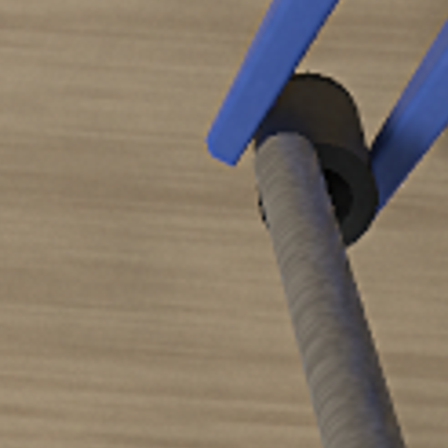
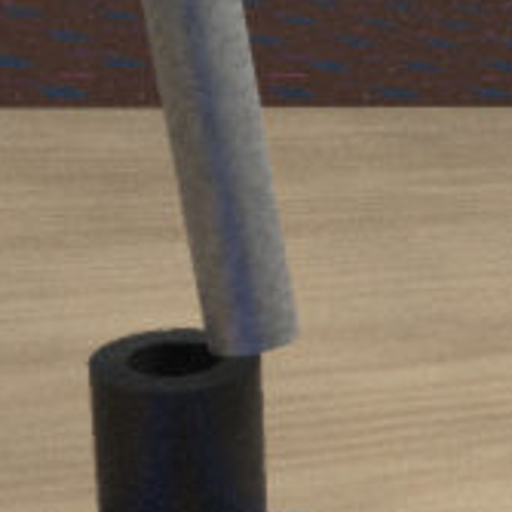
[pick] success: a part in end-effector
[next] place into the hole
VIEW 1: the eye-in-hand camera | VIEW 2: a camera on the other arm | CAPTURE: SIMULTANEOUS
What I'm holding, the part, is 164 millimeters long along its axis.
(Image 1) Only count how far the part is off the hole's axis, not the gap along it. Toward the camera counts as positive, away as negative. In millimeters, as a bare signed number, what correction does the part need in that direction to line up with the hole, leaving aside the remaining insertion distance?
-8.0
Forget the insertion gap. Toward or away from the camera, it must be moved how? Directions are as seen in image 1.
Away from the camera
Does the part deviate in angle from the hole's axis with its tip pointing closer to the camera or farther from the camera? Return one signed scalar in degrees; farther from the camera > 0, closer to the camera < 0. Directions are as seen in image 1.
-8
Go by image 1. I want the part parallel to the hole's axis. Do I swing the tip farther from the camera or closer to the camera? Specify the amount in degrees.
farther, 8°
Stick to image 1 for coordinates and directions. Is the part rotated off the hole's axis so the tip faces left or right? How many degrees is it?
left, 3°
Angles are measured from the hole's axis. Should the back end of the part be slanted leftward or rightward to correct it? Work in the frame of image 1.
It should be slanted leftward.
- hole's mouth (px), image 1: (319, 200)
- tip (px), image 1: (285, 162)
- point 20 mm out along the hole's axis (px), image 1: (328, 252)
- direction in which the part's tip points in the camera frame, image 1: [-0.17, -0.54, 0.82]
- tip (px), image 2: (254, 339)
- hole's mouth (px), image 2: (174, 358)
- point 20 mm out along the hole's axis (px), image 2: (165, 174)
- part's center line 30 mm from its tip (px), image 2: (201, 53)
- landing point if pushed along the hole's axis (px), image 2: (255, 367)
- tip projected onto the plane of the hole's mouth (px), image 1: (284, 155)
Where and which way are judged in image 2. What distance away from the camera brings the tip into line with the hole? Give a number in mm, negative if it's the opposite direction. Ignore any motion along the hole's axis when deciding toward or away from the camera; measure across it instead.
3.4
